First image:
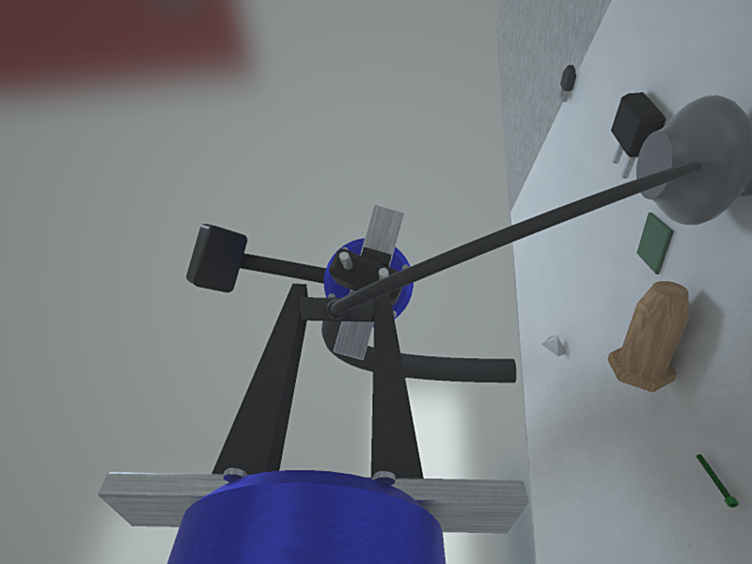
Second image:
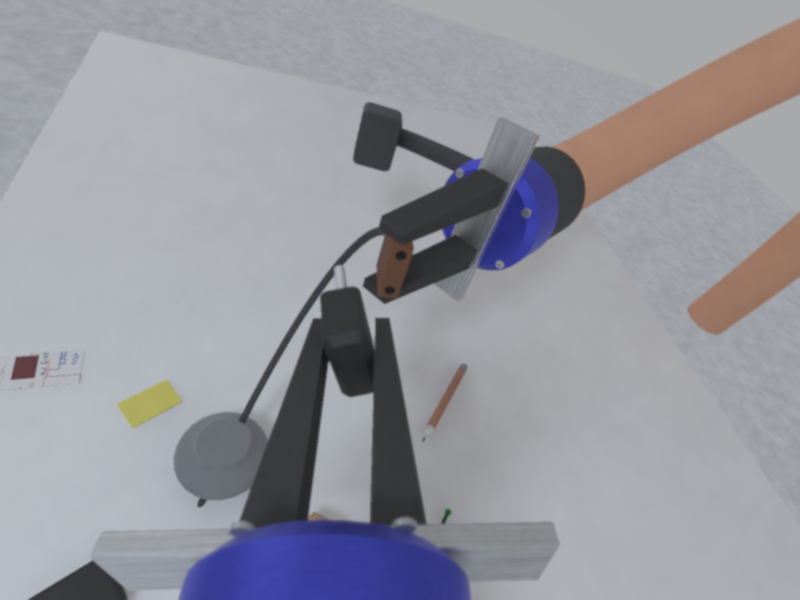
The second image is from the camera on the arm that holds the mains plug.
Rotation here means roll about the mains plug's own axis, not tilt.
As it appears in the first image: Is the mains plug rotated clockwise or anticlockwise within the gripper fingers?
Clockwise
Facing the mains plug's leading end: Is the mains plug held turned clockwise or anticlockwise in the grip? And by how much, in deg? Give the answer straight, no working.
Clockwise, 7°
